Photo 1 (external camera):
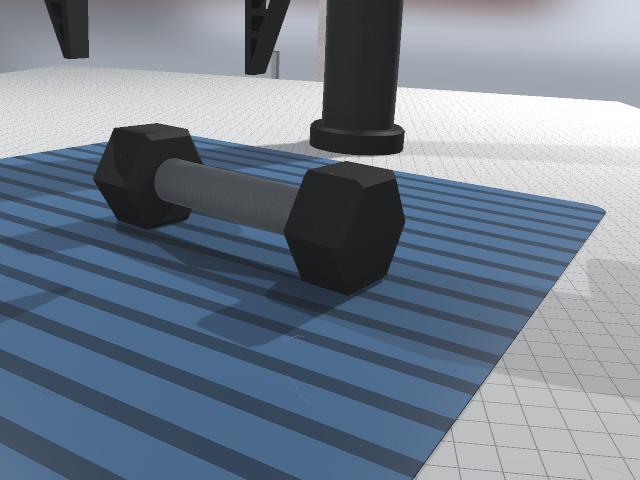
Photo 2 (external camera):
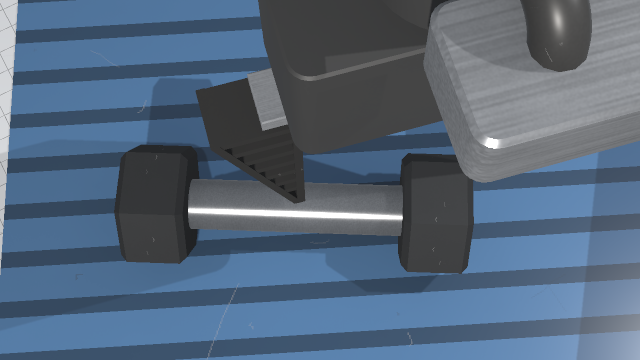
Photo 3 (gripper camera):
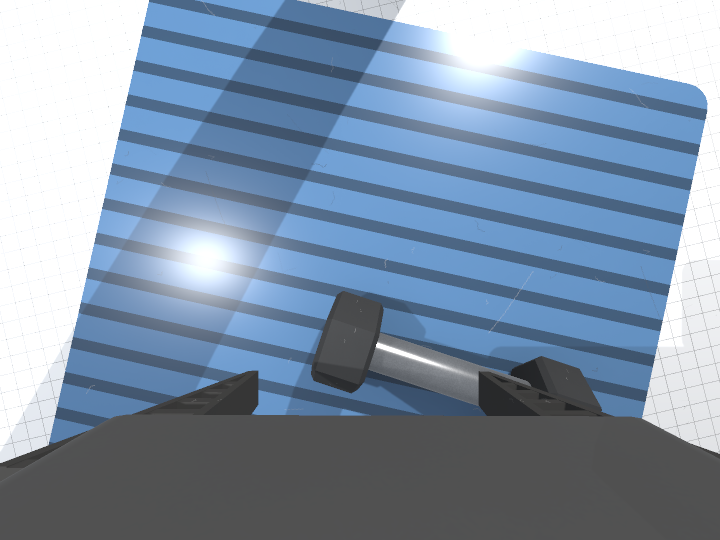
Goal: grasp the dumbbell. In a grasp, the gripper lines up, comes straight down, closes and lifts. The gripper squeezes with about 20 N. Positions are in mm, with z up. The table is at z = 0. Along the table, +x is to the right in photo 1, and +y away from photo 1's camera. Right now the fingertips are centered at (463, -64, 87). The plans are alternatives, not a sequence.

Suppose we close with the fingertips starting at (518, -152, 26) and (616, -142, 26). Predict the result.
It slips out of the fingers as they lift.

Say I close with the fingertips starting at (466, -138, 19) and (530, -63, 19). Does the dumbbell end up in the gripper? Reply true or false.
true
